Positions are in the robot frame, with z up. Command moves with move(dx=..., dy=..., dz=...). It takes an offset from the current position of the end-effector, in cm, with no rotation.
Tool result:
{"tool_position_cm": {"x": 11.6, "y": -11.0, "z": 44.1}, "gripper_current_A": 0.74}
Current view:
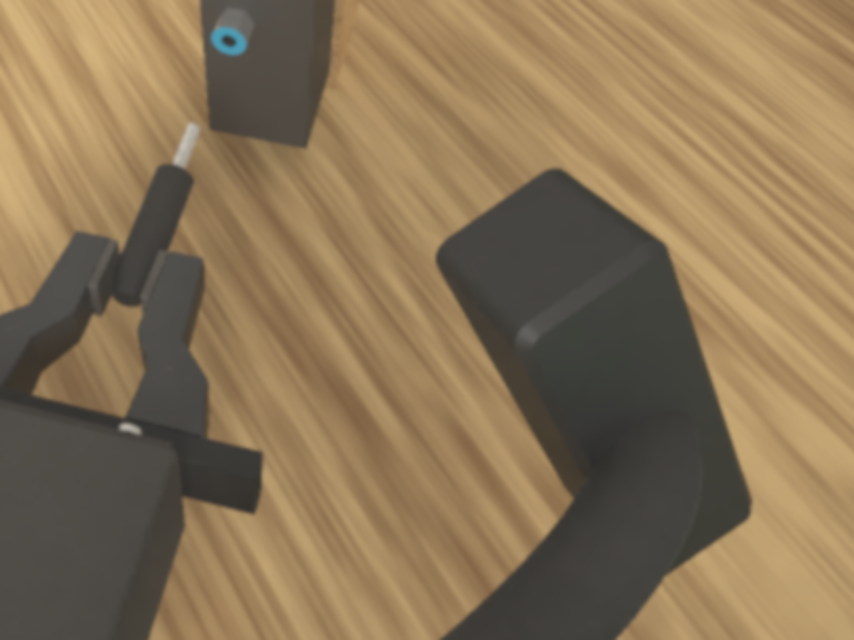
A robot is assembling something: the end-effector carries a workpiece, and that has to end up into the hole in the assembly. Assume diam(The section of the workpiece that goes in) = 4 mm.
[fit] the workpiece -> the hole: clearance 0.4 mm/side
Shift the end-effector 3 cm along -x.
move(dx=-3.0, dy=0.0, dz=0.0)
